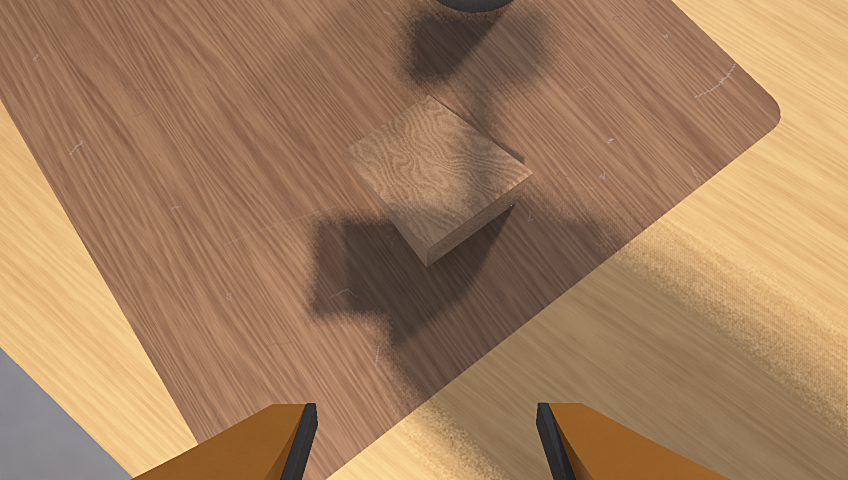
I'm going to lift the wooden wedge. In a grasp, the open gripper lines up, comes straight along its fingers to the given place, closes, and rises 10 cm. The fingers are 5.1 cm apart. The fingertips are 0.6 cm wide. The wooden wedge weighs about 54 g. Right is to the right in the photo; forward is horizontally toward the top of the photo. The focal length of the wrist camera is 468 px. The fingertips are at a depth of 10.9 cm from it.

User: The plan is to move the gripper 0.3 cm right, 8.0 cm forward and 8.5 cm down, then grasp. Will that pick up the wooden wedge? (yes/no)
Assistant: no
